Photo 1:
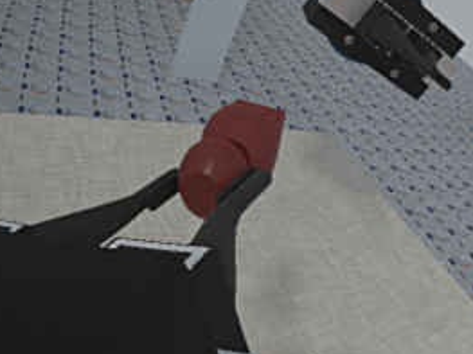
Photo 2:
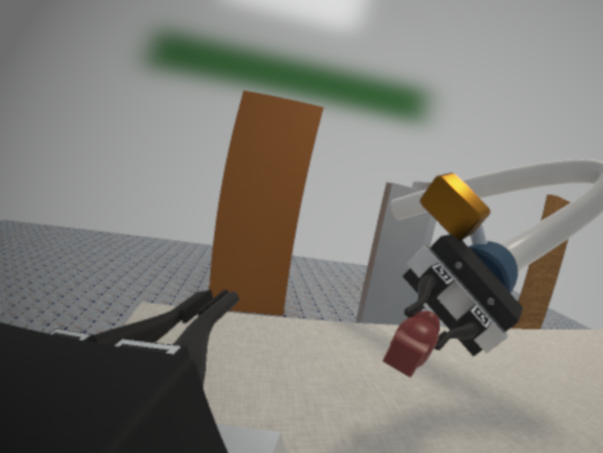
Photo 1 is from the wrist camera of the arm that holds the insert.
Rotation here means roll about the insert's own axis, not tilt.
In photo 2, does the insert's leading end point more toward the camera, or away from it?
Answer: toward
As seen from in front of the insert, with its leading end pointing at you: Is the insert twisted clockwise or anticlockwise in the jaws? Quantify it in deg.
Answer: anticlockwise, 19°
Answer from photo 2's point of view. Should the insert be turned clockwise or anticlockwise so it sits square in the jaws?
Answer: clockwise
